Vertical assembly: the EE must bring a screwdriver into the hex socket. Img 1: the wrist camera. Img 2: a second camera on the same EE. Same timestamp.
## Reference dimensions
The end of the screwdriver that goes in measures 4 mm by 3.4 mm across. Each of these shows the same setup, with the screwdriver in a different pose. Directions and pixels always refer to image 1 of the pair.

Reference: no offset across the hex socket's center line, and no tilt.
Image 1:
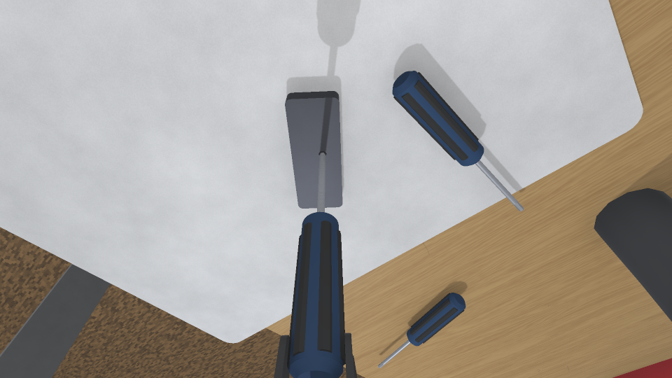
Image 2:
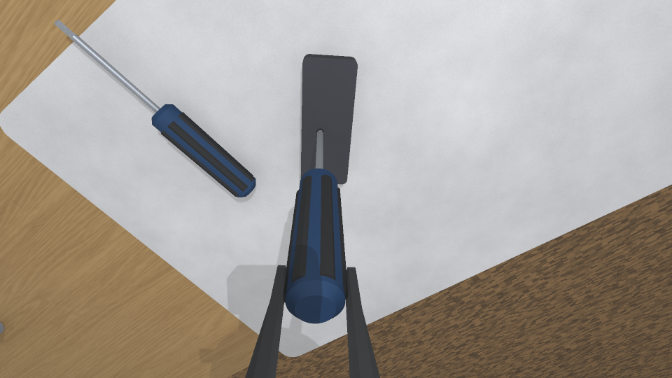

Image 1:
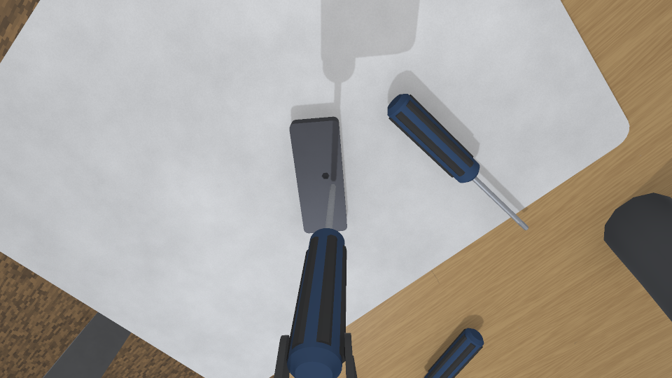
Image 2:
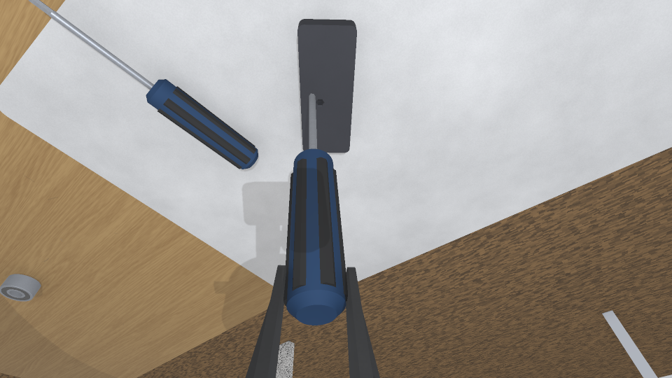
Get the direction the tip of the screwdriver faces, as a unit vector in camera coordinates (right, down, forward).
[0.04, -0.43, 0.90]

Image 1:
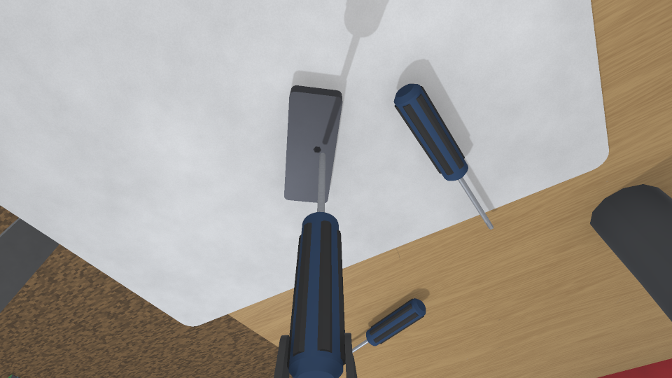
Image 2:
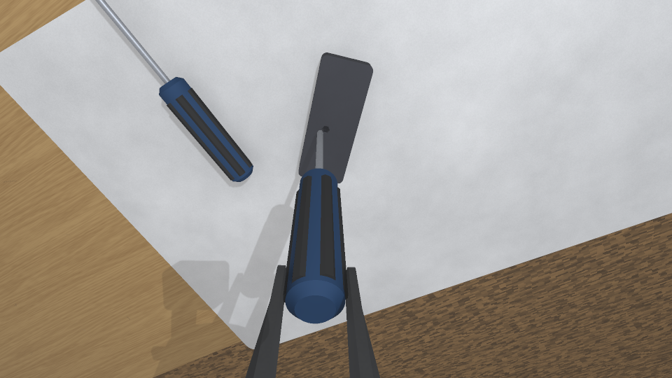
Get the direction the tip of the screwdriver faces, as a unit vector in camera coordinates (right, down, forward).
[-0.02, -0.59, 0.80]
